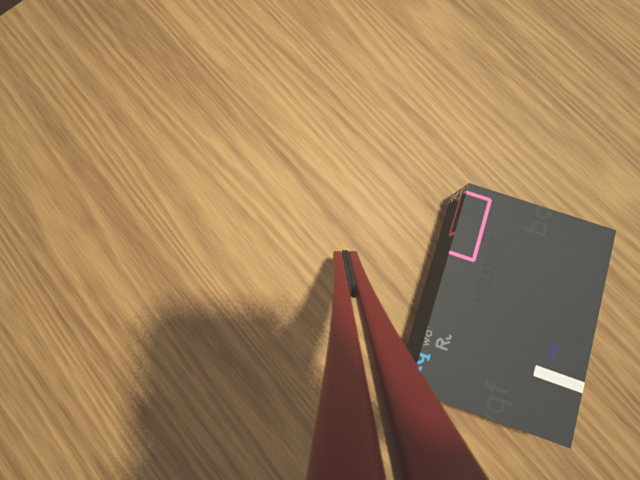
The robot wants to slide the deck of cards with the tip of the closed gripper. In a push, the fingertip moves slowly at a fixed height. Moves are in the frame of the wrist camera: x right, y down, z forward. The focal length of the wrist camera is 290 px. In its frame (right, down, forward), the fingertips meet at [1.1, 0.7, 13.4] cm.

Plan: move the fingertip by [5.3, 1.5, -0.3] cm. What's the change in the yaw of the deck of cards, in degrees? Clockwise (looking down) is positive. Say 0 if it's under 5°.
0

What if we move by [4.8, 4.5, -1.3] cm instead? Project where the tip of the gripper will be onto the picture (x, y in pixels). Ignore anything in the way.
[463, 364]

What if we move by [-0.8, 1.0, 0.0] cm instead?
[328, 277]

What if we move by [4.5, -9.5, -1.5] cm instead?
[456, 26]

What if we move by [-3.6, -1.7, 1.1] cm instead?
[272, 221]
